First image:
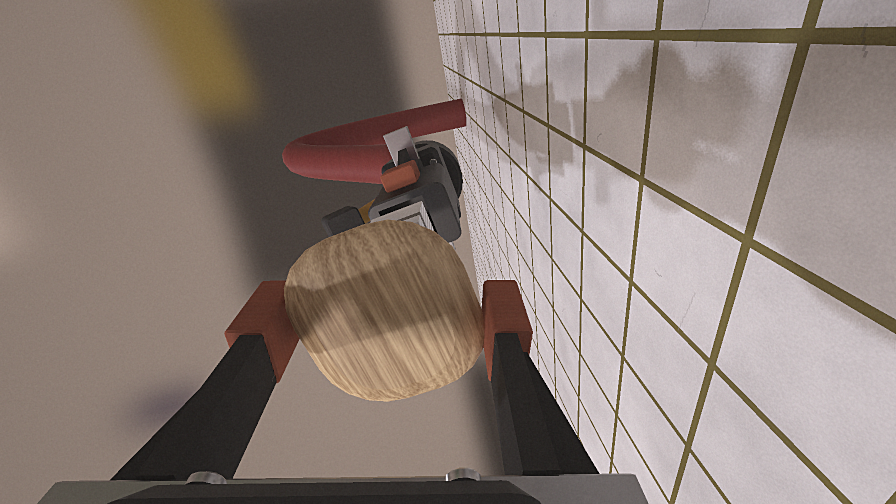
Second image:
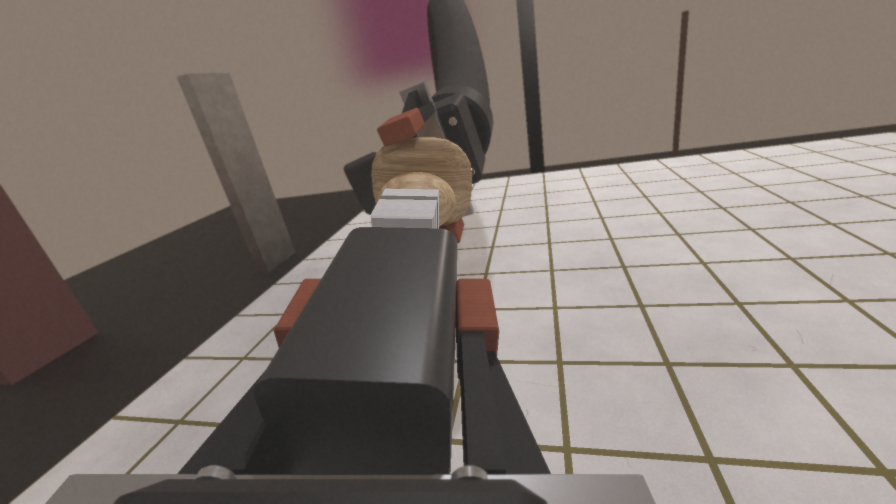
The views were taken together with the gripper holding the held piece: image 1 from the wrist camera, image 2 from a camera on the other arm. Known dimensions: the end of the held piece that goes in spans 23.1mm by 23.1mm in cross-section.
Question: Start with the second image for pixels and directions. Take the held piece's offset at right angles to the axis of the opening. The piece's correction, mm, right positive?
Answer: 3 mm
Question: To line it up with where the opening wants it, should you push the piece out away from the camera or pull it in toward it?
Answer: Pull in
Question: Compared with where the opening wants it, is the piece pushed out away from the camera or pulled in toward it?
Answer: Pushed out
